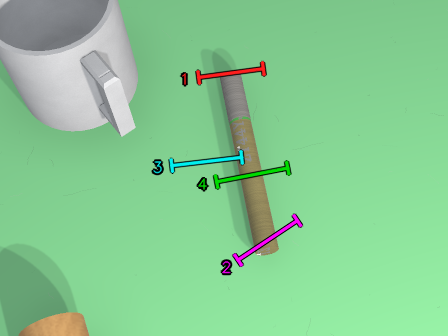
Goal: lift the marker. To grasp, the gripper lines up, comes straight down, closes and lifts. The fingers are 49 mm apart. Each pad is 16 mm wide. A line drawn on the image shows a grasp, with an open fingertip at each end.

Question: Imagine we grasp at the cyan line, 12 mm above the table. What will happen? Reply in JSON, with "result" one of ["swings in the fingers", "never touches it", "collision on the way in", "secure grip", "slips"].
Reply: {"result": "collision on the way in"}
